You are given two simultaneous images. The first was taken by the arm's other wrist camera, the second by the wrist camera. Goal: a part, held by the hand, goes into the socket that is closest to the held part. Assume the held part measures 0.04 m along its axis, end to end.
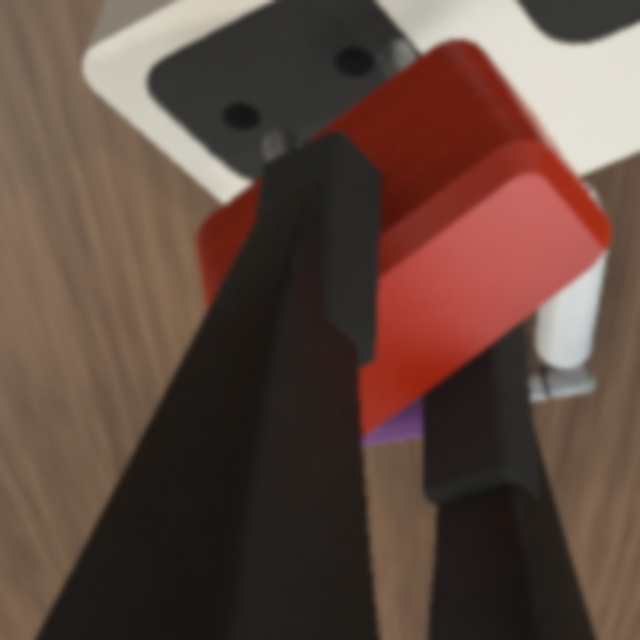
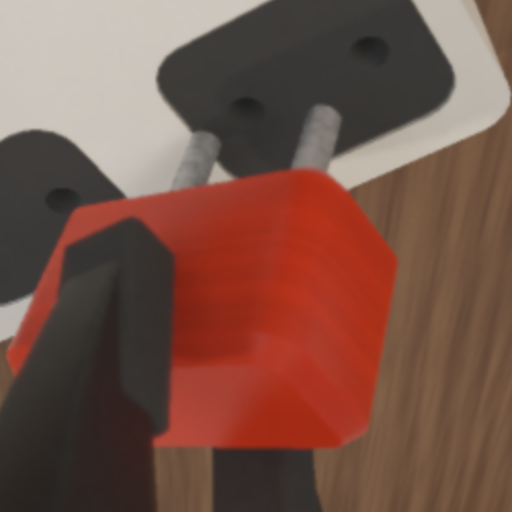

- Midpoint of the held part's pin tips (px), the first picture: (336, 95)
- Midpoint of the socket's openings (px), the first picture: (296, 90)
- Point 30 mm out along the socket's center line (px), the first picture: (272, 274)
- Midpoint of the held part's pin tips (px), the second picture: (263, 127)
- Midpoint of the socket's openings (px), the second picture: (306, 83)
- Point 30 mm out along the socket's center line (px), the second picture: (328, 251)
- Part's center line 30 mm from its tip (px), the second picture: (198, 324)
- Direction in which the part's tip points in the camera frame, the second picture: [0.27, -0.71, 0.65]
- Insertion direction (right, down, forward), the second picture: [-0.01, -0.61, 0.79]
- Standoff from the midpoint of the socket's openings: 5 mm
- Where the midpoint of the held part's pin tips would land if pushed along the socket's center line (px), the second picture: (261, 104)
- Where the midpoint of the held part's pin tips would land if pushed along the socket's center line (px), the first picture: (338, 70)
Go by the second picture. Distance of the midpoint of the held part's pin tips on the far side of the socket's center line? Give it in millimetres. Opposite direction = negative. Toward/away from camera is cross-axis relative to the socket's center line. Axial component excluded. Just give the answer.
3
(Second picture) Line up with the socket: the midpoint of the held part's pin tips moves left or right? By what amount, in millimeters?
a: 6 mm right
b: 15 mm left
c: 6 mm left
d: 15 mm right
a
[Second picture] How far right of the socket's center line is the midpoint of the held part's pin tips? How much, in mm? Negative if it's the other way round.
-6
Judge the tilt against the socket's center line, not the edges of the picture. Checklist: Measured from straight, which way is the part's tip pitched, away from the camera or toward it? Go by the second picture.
The tip is pitched 8° toward the camera.
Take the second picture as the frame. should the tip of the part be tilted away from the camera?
yes
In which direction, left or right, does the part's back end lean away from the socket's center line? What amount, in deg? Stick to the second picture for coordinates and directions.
Left, 18 degrees
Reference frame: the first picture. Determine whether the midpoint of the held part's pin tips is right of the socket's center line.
Yes
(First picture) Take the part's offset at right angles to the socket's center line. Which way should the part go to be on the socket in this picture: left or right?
left
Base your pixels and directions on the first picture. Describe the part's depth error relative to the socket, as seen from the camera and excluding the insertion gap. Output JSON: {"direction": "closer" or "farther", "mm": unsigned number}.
{"direction": "closer", "mm": 4}
